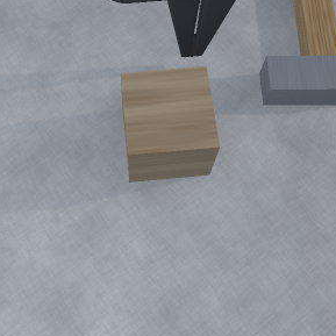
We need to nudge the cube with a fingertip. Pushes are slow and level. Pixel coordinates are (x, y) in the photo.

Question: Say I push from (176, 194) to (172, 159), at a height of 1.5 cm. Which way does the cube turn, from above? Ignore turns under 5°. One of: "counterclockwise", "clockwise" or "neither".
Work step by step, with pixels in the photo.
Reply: In the photo, it goes mostly up.
The center of mass is at (166, 125). Projected to the push's height, it's at (165, 133).
The push's line passes through the center of mass.
Pushing up, through the center of mass, slides it with almost no turn.
Answer: neither
